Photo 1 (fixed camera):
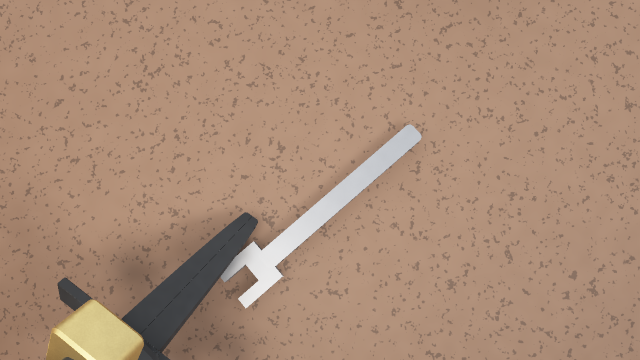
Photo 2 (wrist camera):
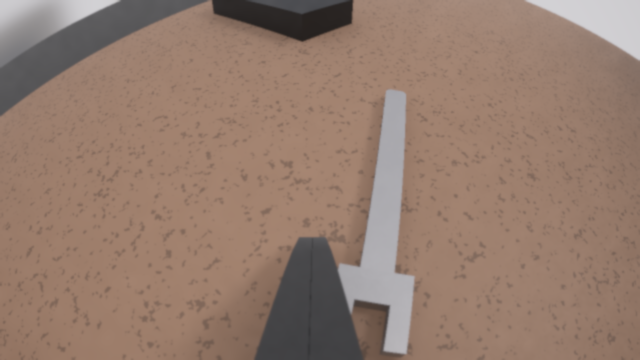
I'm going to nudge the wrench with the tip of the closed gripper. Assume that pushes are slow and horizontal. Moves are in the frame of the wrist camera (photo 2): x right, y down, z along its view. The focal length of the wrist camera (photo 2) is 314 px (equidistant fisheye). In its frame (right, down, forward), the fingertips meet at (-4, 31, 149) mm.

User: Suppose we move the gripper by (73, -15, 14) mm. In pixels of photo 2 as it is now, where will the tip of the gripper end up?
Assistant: (445, 208)

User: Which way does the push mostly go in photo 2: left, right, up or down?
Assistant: right

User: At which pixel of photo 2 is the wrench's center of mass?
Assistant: (386, 193)

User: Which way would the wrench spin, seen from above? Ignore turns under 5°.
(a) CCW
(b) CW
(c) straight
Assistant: a

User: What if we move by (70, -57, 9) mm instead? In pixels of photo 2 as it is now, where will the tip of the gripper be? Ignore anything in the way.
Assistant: (444, 130)
